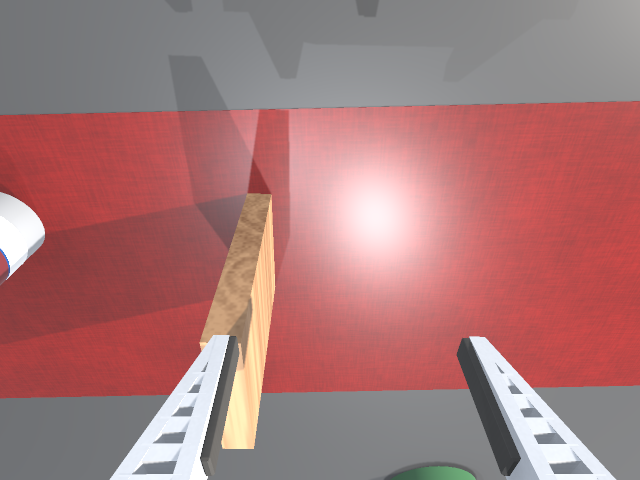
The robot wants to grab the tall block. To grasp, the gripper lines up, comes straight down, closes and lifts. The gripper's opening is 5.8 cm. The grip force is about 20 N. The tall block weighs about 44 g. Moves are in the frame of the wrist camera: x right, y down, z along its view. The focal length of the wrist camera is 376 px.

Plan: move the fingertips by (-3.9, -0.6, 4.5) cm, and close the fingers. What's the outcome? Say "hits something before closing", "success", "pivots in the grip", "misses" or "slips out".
success

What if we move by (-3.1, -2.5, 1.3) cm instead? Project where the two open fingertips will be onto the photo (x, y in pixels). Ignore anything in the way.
(144, 246) and (339, 249)

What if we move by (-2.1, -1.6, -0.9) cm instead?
(141, 289) and (385, 291)
